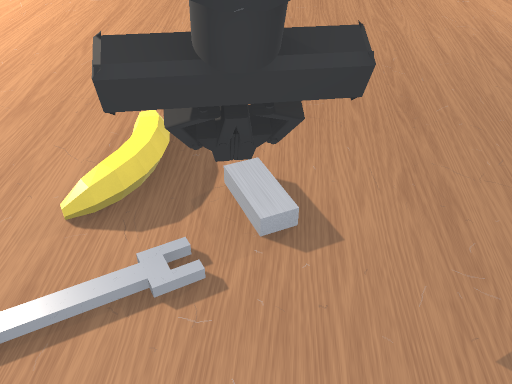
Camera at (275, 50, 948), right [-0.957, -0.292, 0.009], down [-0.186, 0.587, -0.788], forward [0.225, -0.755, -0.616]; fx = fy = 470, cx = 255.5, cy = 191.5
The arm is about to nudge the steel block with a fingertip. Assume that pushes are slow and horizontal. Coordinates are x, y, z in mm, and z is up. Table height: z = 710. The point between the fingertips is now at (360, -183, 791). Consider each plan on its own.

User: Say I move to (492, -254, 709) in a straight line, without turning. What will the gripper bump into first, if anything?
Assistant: The banana

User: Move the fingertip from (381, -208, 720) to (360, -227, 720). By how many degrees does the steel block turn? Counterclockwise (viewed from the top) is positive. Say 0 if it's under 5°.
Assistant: 0

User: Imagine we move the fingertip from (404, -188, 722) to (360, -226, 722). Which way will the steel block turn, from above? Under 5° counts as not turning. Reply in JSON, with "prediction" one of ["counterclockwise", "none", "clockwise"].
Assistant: {"prediction": "none"}

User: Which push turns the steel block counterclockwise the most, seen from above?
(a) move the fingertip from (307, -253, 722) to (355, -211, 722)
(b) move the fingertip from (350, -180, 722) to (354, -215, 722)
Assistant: (b)
